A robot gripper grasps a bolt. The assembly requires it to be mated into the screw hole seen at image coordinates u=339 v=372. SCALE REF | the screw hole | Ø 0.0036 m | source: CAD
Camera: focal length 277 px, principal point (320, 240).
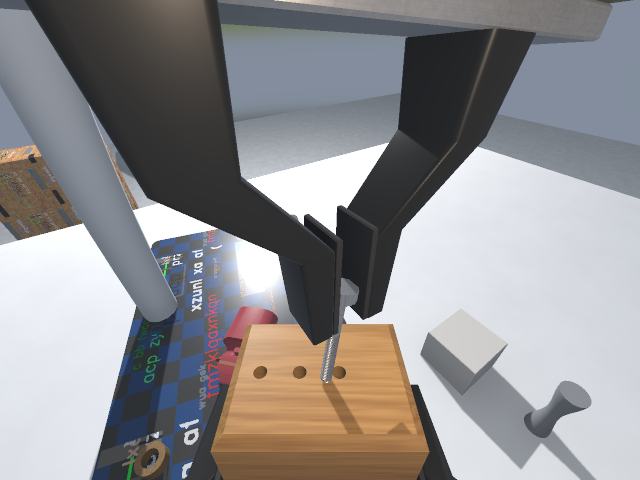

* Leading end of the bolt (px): (325, 377)
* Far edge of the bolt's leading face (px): (326, 373)
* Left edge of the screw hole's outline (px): (332, 371)
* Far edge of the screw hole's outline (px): (339, 365)
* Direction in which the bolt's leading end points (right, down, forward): [-0.13, 0.92, 0.37]
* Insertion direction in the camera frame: [0.00, 0.85, 0.53]

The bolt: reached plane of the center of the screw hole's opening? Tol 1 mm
Yes
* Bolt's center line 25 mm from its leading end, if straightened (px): (327, 305)
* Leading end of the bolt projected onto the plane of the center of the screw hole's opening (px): (325, 379)

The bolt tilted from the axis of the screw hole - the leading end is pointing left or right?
Left

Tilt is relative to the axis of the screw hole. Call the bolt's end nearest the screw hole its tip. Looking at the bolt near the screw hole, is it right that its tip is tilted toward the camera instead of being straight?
Yes

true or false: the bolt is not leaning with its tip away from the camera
true

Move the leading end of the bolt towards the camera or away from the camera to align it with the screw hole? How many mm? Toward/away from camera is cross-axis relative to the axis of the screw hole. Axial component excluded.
Away, 2 mm

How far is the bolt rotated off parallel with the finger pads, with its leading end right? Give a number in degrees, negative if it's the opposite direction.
-11
